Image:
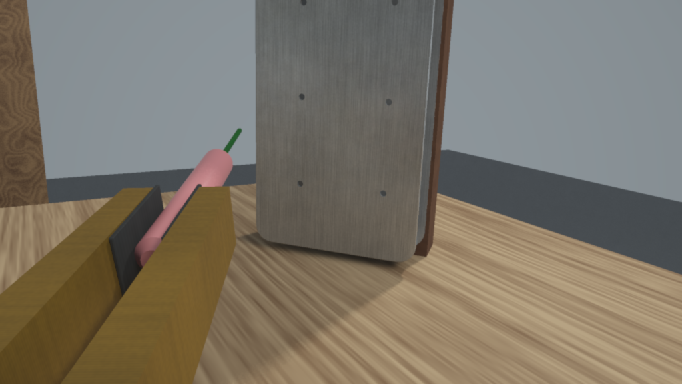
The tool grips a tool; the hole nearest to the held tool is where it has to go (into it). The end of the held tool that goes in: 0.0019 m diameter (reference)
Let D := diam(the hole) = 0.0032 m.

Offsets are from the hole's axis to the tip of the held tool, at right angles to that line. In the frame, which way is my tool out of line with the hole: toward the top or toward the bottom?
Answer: bottom
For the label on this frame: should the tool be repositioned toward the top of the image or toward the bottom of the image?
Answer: Top
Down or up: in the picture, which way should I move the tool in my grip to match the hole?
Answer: up
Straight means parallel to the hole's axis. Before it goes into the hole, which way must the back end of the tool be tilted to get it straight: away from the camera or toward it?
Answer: The back end must be tilted 17° away from the camera.
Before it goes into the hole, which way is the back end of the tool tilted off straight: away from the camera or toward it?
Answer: The back end is tilted 17° toward the camera.
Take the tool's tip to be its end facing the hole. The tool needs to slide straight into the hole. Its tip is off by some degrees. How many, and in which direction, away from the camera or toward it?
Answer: 17 degrees, away from the camera.
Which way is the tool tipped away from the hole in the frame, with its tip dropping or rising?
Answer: rising
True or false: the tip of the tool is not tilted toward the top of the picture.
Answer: False
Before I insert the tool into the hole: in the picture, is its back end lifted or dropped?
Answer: Dropped
